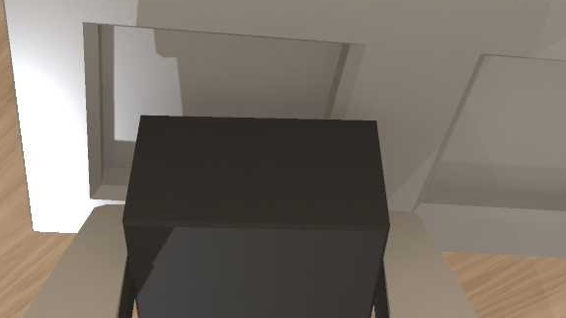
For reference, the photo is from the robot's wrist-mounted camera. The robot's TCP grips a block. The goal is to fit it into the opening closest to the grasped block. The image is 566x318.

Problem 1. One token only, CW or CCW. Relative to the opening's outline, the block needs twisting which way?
CW

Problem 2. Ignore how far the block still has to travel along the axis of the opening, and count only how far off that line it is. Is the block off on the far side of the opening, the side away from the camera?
Yes

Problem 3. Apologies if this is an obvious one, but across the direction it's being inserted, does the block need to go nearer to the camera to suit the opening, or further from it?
nearer

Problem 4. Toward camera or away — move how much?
13.7 mm toward the camera.

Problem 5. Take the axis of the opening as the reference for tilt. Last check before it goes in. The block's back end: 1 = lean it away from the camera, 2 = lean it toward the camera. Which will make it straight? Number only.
1

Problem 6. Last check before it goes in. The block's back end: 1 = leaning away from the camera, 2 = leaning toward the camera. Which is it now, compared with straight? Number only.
2

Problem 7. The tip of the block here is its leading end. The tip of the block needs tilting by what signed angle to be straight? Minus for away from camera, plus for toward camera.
+2°

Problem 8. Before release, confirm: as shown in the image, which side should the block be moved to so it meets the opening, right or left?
Left

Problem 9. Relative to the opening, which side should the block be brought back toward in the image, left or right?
Left

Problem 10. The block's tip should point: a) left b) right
a
